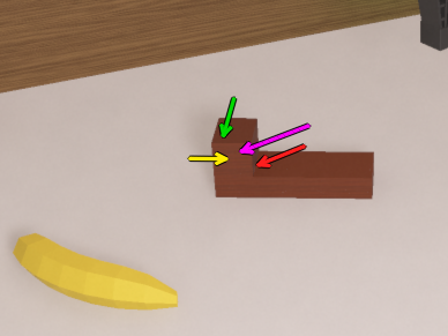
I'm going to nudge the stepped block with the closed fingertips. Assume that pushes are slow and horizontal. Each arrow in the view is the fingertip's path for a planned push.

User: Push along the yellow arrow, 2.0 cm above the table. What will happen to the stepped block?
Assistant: It slides along with almost no turn.
